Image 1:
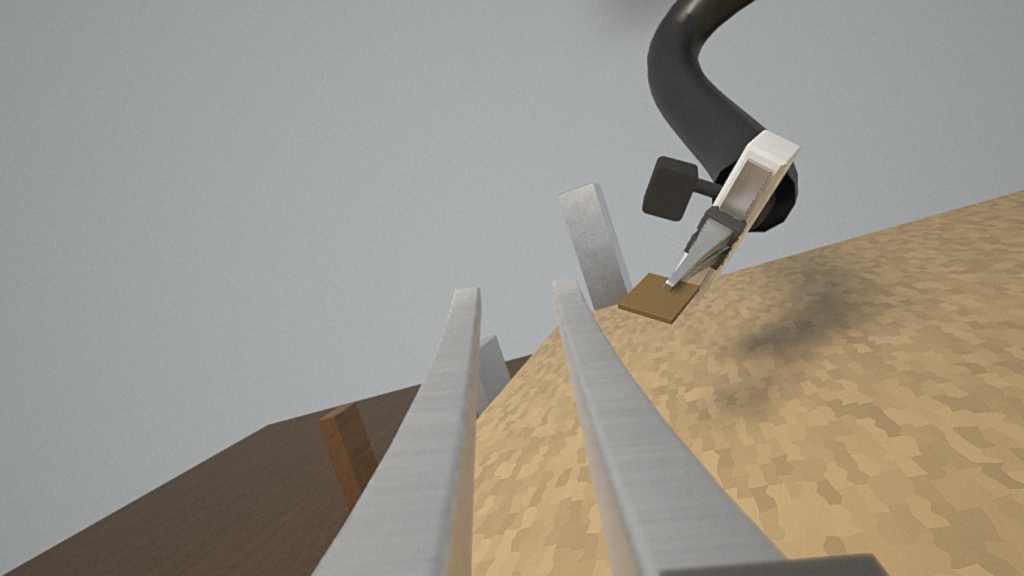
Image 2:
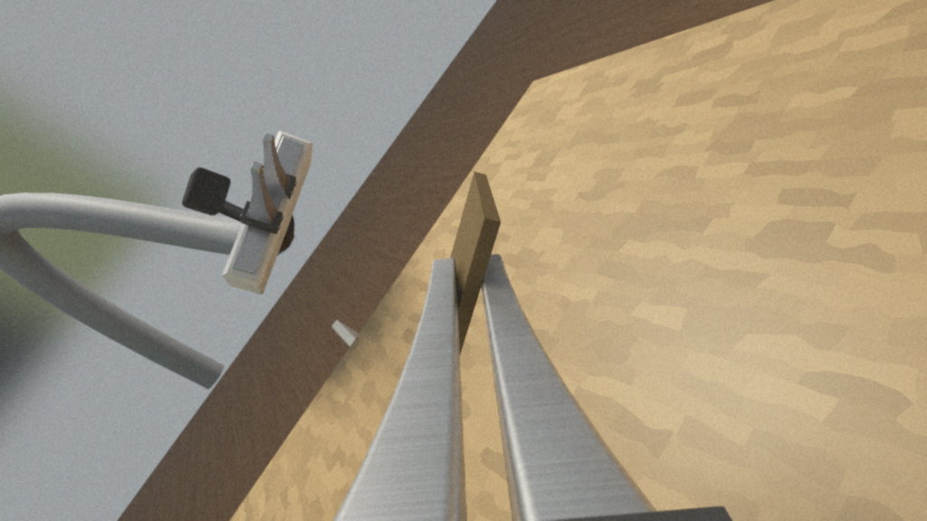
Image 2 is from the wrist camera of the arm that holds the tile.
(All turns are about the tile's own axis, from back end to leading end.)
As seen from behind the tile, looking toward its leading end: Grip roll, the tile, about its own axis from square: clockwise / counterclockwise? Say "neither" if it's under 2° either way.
Clockwise

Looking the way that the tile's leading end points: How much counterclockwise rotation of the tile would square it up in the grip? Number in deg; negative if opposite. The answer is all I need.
+20

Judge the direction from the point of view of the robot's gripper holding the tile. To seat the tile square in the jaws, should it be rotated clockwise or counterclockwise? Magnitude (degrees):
20° counterclockwise

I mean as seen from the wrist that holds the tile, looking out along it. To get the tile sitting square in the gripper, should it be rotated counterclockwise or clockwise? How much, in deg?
20° counterclockwise
